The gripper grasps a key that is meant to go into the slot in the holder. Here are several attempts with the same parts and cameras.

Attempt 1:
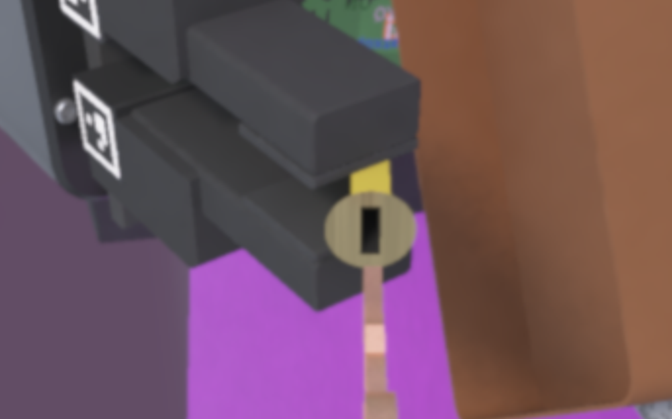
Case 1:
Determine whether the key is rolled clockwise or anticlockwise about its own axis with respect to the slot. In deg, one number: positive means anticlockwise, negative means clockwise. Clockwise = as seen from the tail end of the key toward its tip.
0.0

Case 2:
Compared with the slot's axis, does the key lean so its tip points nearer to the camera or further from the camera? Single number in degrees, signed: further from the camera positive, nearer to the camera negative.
0.0
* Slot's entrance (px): (370, 230)
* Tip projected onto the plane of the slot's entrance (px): (370, 230)
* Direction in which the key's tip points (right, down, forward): [0.00, -0.68, 0.73]
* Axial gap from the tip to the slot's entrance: 11.7 mm

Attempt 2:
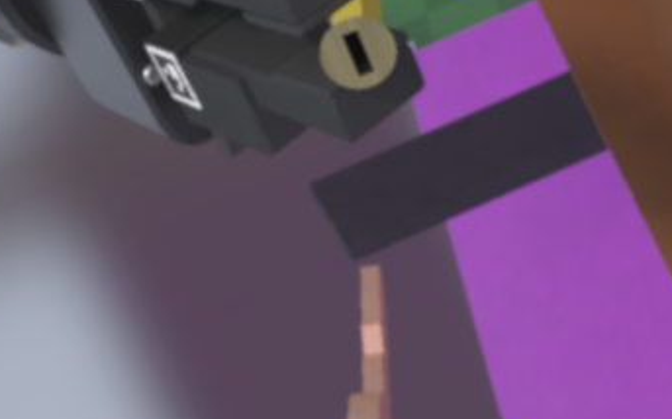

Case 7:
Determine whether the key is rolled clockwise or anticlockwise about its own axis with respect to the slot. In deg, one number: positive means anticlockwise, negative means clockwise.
-13.2

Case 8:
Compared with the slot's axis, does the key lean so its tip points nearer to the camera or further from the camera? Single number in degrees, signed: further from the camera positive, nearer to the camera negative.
-0.1
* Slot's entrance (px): (358, 53)
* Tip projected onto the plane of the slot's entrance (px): (366, 72)
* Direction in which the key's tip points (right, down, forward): [0.00, -0.68, 0.73]
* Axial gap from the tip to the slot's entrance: 64.4 mm

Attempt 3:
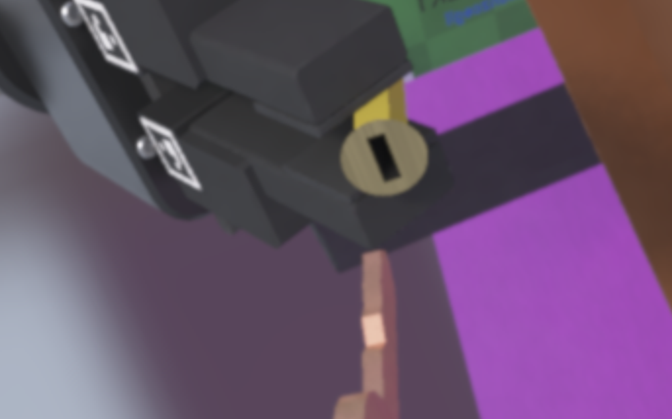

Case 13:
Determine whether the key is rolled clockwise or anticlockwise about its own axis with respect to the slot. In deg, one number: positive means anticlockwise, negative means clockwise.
-3.3

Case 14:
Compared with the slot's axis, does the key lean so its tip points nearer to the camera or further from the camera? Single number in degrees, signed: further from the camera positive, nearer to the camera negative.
-3.3
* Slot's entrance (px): (384, 158)
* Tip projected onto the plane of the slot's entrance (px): (374, 157)
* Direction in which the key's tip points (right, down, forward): [0.01, -0.72, 0.69]
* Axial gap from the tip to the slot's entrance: 28.7 mm

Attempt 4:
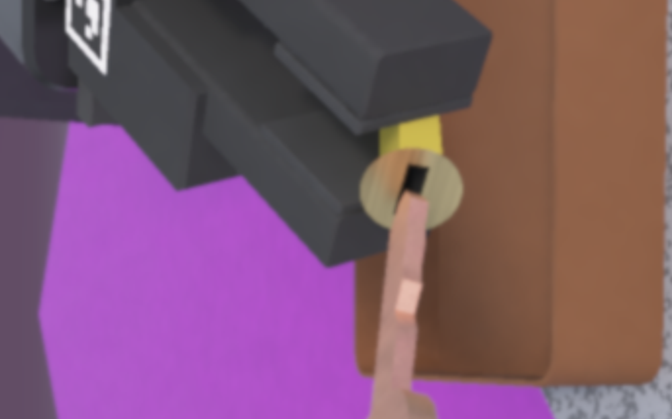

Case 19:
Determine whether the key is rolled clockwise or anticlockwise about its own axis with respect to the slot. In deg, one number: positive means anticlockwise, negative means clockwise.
-7.5

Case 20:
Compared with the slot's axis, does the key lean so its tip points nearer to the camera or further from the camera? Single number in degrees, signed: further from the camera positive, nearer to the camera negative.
-13.1
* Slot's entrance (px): (411, 191)
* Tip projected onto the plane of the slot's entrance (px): (411, 190)
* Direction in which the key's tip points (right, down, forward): [0.10, -0.86, 0.50]
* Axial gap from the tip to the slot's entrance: 2.0 mm

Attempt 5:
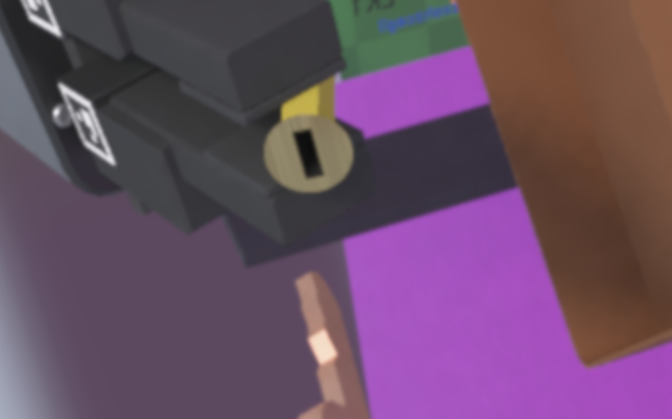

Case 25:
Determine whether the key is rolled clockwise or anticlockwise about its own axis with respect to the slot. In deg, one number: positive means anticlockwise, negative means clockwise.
18.3

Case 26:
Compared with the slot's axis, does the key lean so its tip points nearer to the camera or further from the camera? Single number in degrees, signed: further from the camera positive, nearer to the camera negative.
1.2
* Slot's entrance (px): (308, 154)
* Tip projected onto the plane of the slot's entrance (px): (316, 187)
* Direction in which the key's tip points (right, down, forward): [-0.17, -0.66, 0.73]
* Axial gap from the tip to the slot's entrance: 25.8 mm

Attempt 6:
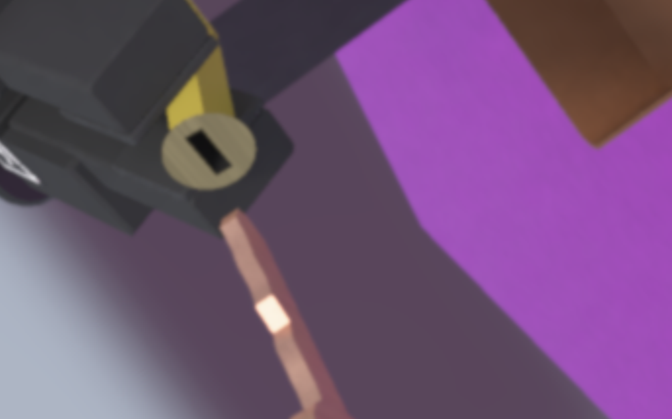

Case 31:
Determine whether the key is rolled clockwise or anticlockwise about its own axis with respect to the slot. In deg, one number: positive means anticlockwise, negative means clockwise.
2.2

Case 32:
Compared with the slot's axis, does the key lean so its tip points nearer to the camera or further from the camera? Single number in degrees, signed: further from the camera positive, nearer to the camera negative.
-10.0
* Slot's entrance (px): (209, 152)
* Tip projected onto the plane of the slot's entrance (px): (215, 116)
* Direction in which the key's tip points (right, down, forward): [-0.39, -0.80, 0.45]
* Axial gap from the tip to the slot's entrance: 22.9 mm

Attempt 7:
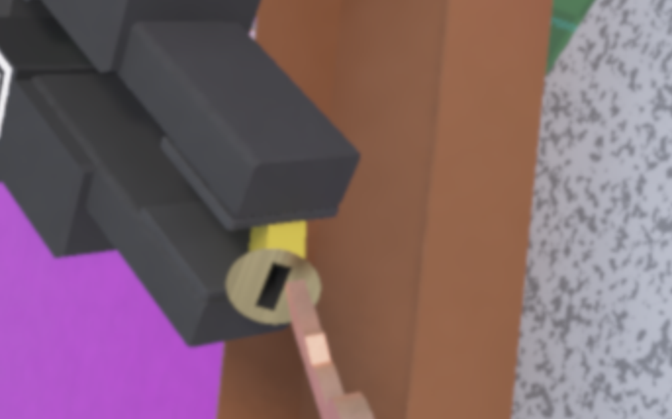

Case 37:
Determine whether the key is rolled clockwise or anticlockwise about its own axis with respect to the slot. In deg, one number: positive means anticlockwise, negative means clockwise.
23.9

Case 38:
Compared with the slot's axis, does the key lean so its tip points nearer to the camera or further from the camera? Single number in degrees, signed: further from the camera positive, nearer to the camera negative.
3.4
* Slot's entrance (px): (273, 286)
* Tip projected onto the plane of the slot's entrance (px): (295, 277)
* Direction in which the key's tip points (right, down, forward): [-0.22, -0.64, 0.74]
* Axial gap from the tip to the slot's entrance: 3.4 mm

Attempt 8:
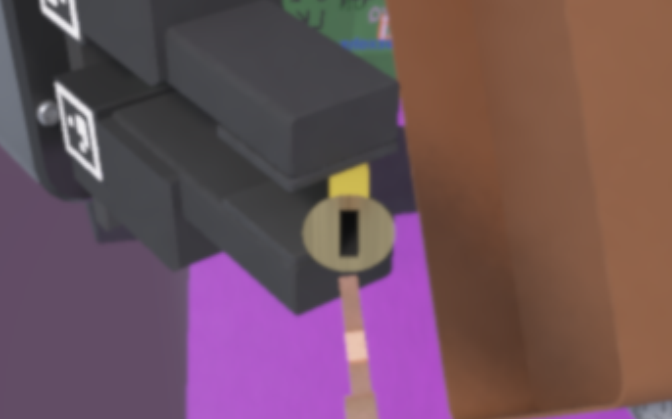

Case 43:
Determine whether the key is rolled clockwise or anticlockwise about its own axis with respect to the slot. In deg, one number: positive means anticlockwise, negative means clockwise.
7.6

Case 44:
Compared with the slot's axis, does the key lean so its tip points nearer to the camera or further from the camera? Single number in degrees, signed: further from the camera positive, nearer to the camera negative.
2.2
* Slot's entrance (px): (349, 233)
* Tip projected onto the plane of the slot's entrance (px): (349, 245)
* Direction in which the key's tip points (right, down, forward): [-0.07, -0.65, 0.76]
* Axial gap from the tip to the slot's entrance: 10.5 mm
